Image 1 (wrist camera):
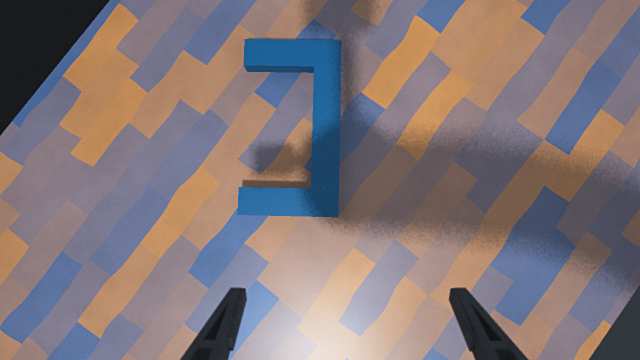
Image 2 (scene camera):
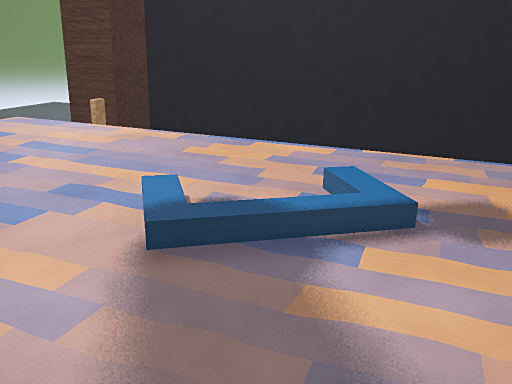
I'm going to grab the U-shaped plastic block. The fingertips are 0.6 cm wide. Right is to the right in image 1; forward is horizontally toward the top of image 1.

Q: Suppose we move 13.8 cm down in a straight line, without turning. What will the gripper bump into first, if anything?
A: Nothing
